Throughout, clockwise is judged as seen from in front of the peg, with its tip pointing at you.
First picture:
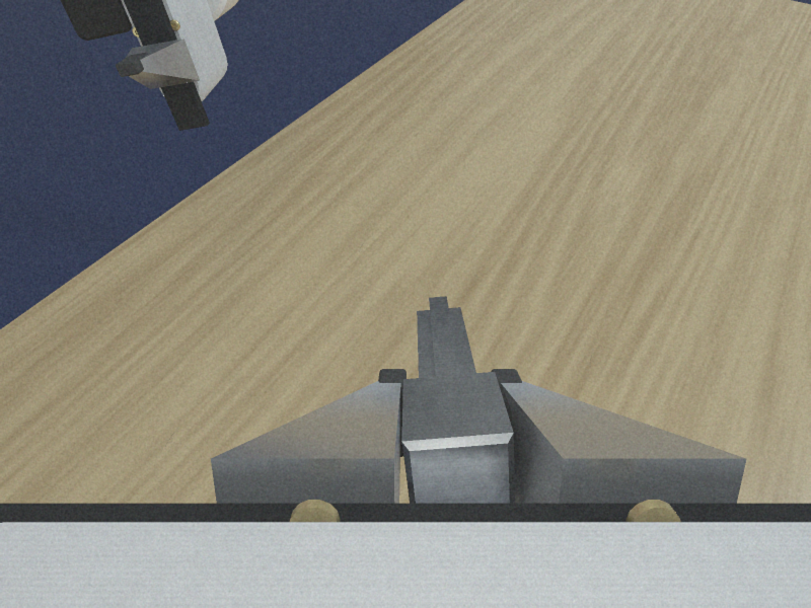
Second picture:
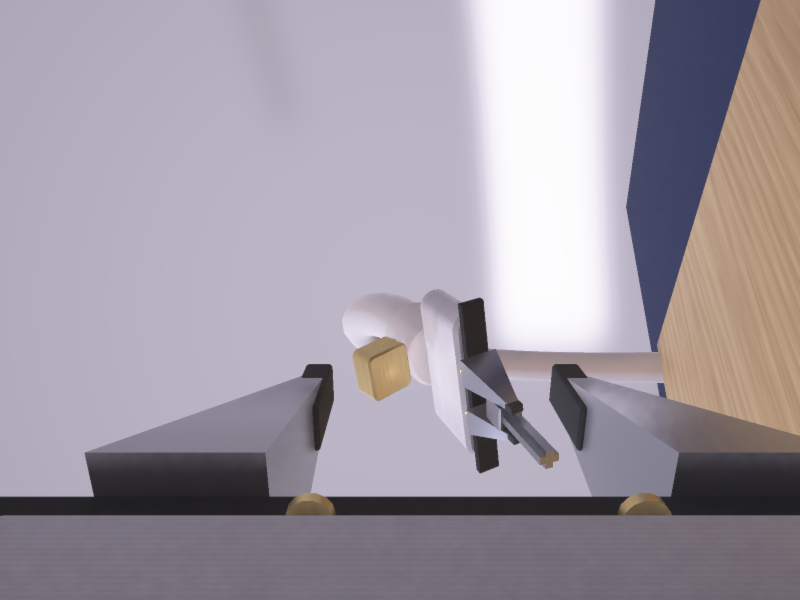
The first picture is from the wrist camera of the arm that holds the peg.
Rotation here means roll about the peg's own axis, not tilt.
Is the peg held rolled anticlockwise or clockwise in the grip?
Clockwise

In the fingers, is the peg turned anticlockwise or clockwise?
Clockwise
